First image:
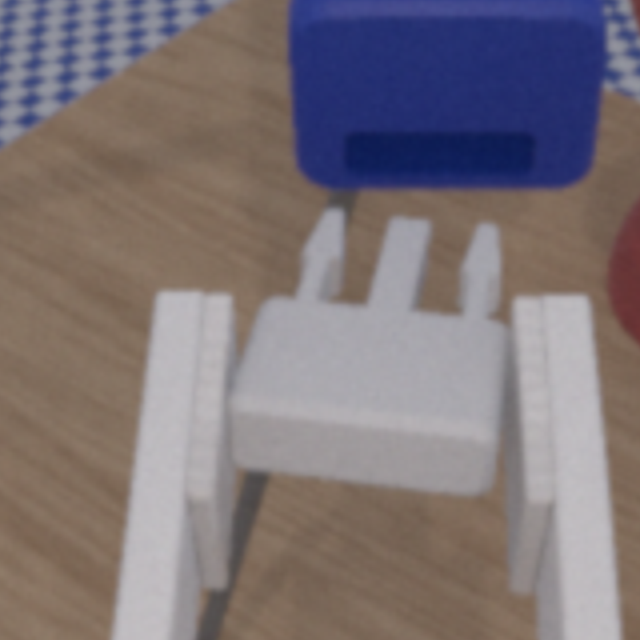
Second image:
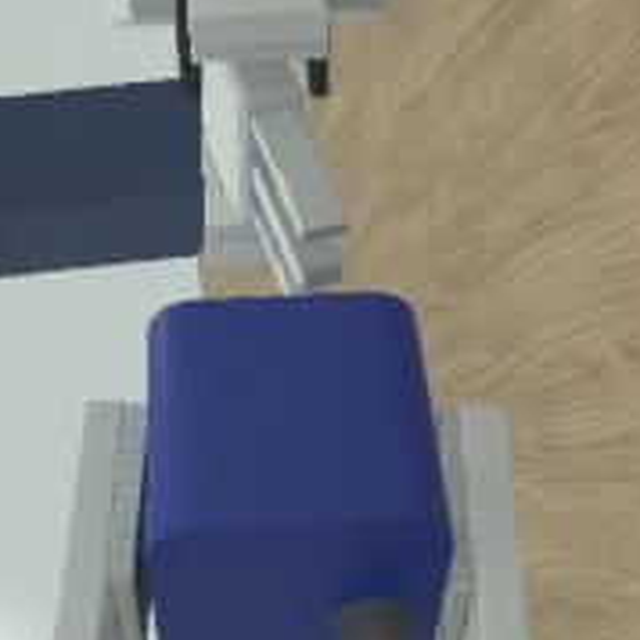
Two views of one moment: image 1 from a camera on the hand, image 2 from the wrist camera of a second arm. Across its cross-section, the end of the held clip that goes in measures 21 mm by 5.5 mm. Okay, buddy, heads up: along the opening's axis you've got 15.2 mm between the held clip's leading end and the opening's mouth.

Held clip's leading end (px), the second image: (322, 278)
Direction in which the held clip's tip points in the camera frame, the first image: [0.24, -0.58, 0.78]

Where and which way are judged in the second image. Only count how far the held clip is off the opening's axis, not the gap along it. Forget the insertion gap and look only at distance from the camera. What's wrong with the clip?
Too close to the camera.

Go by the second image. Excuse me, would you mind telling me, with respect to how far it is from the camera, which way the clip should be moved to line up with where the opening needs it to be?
Farther from the camera

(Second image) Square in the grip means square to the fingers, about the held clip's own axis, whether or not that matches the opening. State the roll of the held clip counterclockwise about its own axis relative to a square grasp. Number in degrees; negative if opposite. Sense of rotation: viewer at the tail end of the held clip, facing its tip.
-1.0
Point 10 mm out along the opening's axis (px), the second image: (336, 329)
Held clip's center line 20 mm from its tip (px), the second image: (271, 161)
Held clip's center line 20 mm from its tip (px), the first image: (384, 343)
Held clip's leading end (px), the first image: (410, 238)
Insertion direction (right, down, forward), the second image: [0.00, 0.77, -0.63]

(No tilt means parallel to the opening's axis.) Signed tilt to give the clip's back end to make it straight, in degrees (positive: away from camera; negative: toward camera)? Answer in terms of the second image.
+9.9°

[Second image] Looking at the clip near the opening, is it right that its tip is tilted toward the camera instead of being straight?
No
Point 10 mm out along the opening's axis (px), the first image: (441, 214)

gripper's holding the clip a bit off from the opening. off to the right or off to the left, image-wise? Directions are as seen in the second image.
to the left

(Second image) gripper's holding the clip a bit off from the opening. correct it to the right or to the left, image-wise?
to the right

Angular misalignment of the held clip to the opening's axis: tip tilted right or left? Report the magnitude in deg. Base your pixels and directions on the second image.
13.1° right

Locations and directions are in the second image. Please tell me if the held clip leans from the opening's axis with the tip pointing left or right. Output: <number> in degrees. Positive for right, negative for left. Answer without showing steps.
+13.1
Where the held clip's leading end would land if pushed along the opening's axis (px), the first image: (408, 146)
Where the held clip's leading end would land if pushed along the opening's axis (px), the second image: (334, 371)
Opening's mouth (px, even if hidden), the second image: (344, 392)
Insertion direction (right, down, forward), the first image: [0.08, -0.76, 0.64]
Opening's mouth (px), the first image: (439, 154)
